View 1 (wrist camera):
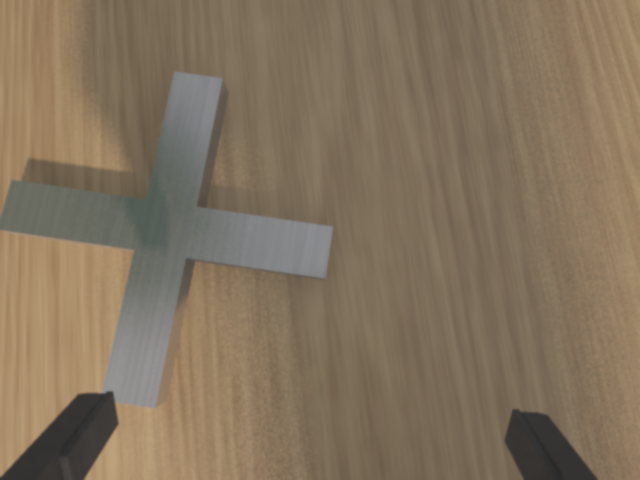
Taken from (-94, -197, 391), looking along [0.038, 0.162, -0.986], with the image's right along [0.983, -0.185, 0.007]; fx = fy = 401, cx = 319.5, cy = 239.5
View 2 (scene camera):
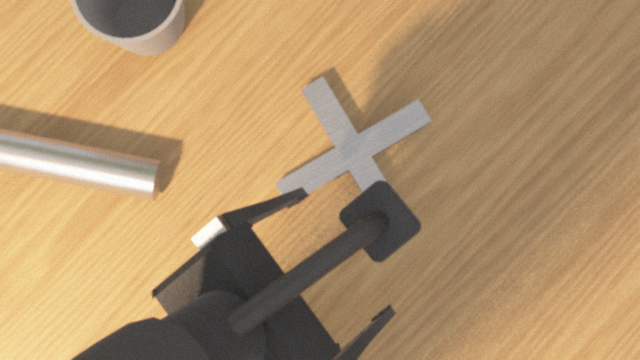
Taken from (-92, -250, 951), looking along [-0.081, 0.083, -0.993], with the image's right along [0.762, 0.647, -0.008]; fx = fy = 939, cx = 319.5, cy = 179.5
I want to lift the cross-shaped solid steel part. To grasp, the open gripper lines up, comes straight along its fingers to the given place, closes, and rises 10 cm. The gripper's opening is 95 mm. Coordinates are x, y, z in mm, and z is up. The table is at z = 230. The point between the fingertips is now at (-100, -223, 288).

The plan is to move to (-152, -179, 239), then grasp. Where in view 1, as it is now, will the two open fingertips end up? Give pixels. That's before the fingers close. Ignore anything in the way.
(31, 281) and (283, 292)

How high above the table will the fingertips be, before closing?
9 mm

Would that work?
Yes

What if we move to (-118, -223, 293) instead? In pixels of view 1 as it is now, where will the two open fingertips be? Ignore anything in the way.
(23, 432) and (441, 450)

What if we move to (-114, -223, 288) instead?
(58, 418) and (451, 435)
